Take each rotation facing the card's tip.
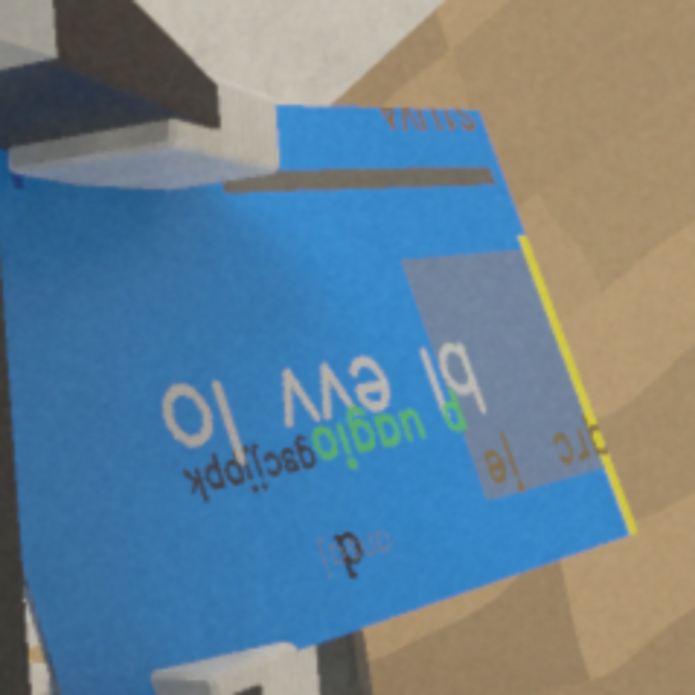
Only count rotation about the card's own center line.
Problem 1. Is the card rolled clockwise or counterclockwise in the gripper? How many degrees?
16 degrees clockwise
